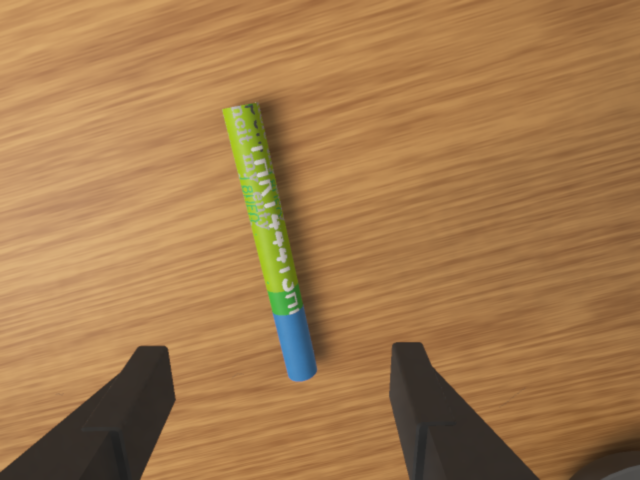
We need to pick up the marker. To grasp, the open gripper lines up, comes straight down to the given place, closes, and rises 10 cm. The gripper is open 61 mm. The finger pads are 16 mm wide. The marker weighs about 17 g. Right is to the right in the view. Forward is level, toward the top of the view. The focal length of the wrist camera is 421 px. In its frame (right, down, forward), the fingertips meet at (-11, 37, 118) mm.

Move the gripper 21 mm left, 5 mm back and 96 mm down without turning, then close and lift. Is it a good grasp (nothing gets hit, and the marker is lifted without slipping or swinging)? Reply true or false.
true
